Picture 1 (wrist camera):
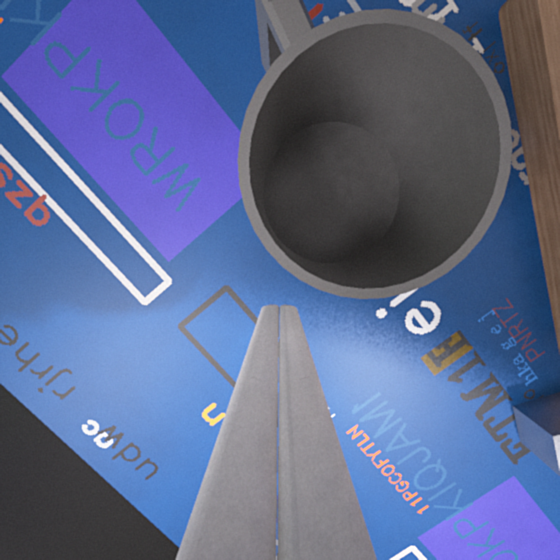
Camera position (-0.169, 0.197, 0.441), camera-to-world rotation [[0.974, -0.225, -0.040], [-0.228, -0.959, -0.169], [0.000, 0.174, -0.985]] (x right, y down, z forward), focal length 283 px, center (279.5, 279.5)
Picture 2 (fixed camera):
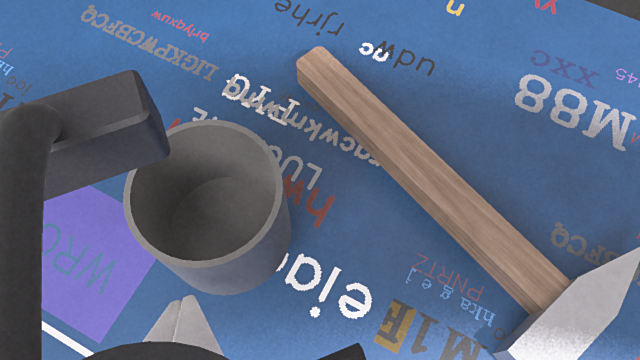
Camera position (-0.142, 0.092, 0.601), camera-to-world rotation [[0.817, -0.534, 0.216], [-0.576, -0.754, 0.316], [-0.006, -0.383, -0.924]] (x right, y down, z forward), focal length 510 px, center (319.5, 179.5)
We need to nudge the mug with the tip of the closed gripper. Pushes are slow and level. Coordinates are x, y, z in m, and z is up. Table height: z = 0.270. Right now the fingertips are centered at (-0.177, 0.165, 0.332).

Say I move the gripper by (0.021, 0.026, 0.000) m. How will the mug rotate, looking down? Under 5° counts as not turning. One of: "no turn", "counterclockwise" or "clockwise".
no turn

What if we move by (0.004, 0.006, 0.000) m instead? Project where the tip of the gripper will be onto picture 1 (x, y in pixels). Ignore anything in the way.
(285, 296)

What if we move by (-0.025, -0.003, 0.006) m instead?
(217, 340)
